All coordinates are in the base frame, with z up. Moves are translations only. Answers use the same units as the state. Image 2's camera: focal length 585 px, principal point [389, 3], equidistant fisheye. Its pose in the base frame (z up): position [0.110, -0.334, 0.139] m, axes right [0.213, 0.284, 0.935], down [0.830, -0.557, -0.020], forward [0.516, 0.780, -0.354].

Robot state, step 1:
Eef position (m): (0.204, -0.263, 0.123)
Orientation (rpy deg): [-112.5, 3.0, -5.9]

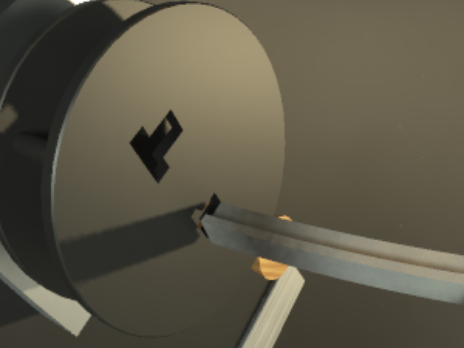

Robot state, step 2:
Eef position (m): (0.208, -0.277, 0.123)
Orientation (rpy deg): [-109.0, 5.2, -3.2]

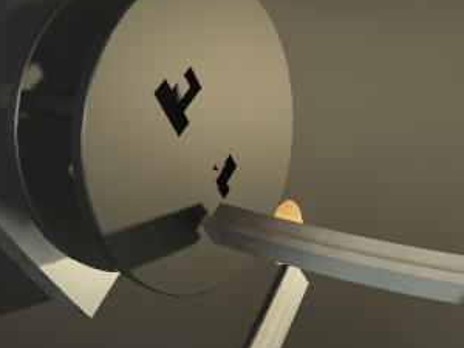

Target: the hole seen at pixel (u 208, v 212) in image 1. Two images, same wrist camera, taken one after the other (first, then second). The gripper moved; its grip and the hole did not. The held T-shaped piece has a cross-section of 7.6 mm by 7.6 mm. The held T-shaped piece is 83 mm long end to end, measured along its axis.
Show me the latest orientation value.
[-109.0, 5.2, -3.2]
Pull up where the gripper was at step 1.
(0.204, -0.263, 0.123)
